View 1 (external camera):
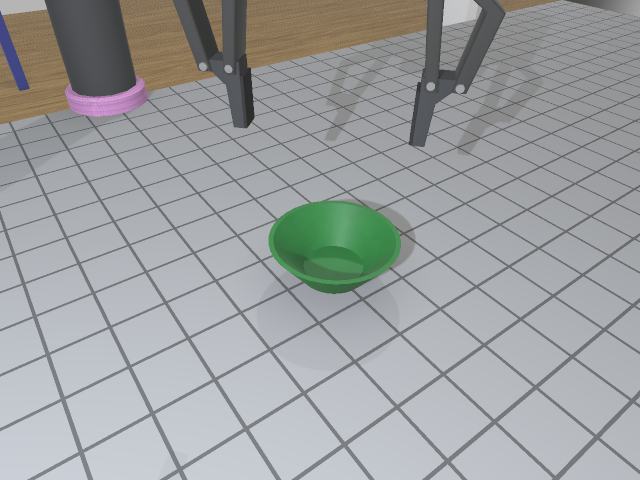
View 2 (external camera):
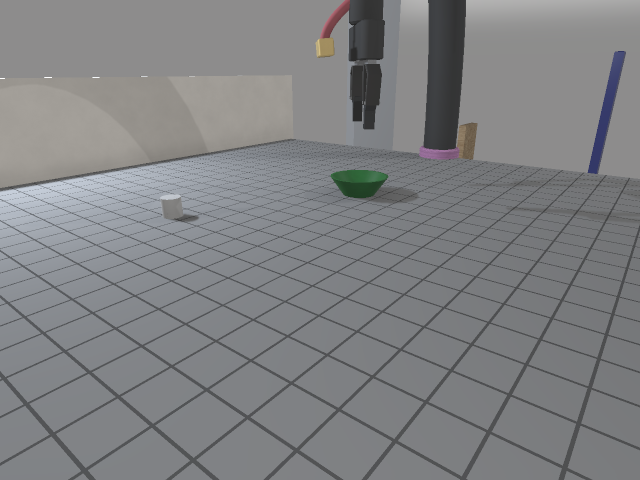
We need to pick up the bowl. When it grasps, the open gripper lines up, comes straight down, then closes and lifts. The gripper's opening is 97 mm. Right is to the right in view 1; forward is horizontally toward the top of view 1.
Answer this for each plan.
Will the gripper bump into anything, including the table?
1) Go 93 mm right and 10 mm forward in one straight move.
No
